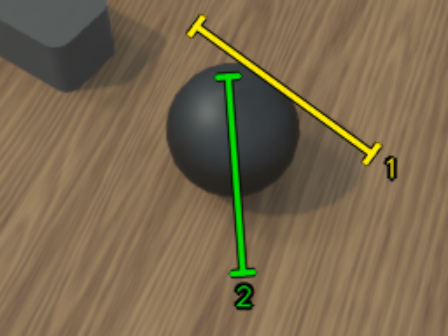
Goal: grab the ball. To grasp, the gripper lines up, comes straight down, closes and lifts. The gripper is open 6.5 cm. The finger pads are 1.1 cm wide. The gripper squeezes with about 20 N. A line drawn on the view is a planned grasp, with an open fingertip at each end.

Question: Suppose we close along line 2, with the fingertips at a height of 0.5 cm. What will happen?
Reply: It's held firmly, and lifts cleanly.
